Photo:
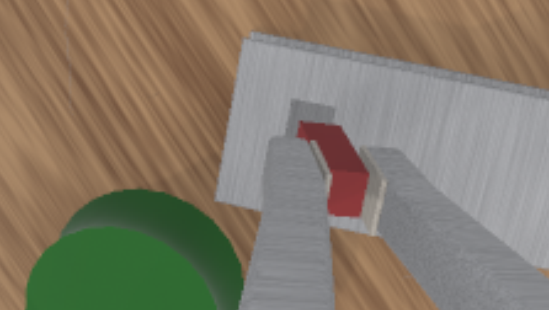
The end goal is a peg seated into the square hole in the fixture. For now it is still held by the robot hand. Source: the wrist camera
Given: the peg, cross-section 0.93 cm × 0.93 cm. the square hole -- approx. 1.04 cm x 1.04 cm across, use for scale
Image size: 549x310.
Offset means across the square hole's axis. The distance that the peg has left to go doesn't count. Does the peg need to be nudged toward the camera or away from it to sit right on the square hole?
Toward it
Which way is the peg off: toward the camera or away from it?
Away from the camera, 1.4 mm.
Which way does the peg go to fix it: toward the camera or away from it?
Toward the camera, 1.4 mm.
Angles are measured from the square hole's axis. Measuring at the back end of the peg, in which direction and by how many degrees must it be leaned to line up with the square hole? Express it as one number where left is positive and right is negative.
+15°
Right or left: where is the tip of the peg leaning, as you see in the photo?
left
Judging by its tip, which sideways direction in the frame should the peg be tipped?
Right
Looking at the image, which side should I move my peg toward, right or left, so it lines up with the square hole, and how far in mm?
Left, 2.8 mm
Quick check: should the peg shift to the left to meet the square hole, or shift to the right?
It should shift to the left.
